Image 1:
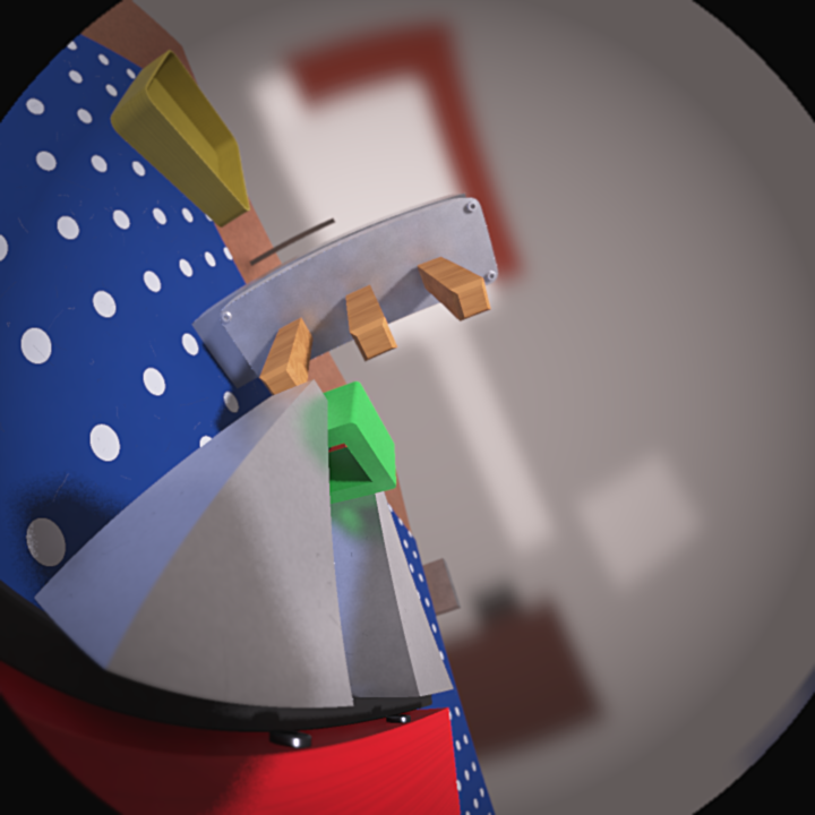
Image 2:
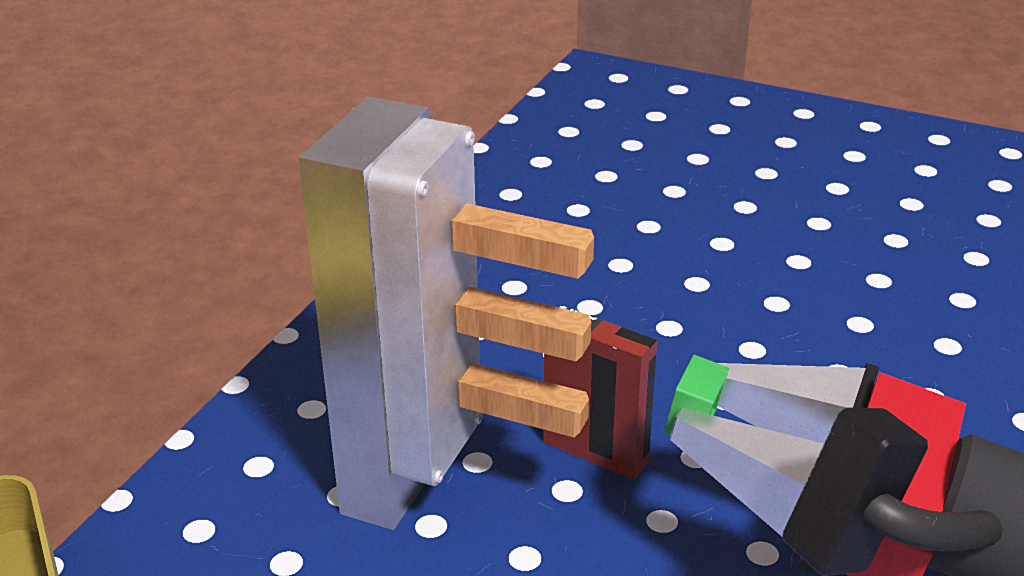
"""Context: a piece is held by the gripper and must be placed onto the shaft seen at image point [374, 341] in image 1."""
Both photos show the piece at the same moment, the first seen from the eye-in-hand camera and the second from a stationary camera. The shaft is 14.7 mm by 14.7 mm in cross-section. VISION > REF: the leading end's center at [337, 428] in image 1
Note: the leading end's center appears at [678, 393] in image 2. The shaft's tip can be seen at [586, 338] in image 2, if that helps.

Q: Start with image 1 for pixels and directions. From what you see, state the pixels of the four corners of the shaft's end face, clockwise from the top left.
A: [356, 336], [382, 324], [392, 347], [367, 358]
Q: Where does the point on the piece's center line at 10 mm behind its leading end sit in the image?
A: [334, 453]
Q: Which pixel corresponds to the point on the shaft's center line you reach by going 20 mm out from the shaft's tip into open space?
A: [381, 365]
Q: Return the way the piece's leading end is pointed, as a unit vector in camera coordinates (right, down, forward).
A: [-0.06, -0.63, 0.78]
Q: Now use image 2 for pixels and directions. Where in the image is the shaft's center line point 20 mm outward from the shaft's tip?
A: [631, 349]
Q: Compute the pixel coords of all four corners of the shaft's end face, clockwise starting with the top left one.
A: [591, 321], [590, 342], [582, 356], [582, 335]
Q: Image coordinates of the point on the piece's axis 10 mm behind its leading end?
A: [700, 401]
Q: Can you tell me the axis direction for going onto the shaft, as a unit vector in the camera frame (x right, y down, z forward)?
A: [-0.92, -0.21, 0.32]
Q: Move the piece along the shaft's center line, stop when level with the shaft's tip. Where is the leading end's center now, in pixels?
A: [586, 370]
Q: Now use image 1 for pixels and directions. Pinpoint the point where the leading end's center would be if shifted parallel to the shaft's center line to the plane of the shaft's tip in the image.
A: [335, 362]
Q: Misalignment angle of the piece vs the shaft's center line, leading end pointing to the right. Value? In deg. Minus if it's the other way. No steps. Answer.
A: 8
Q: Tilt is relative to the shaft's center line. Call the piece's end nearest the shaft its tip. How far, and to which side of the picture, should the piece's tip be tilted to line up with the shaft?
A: 8° to the left
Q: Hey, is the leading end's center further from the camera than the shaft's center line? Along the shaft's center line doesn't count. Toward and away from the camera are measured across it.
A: Yes
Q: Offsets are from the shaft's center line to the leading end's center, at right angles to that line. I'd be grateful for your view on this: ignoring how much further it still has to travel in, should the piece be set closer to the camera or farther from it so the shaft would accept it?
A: closer
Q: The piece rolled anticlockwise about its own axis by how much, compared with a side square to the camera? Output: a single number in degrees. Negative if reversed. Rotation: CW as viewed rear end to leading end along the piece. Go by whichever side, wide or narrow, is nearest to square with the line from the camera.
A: 35
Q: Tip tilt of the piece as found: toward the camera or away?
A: As found, the tip is tilted 2° toward the camera.
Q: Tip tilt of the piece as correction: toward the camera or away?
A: As correction, the tip should be tilted 2° away from the camera.
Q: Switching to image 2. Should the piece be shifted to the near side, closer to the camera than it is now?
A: Yes
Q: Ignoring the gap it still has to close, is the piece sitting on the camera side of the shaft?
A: No
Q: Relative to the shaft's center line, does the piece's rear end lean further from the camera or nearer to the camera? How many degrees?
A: 5 degrees further
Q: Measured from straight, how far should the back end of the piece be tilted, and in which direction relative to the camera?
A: 5°, toward the camera
